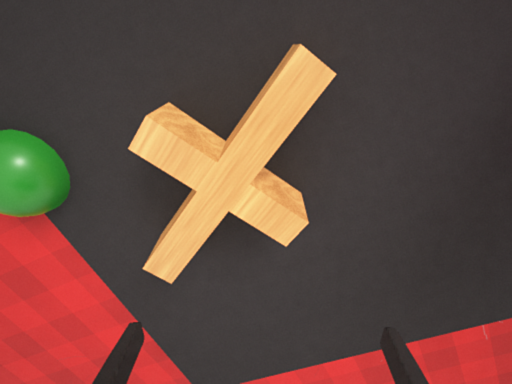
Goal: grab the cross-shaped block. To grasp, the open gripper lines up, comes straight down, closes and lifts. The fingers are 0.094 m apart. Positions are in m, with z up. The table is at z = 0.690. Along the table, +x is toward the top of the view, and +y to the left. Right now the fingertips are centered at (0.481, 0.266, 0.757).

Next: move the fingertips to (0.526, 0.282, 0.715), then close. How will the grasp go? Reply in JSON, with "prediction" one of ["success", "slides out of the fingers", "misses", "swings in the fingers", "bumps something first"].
{"prediction": "success"}

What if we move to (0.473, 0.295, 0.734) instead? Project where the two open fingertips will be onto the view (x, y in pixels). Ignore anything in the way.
(103, 297) and (298, 301)

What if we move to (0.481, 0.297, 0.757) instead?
(66, 328) and (302, 333)

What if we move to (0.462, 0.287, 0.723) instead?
(133, 298) and (310, 302)

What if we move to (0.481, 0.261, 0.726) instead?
(177, 274) and (369, 277)

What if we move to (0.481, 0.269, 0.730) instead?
(158, 280) and (355, 284)

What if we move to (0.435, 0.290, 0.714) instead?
(143, 319) and (300, 322)

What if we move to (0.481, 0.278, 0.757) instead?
(114, 329) and (352, 334)
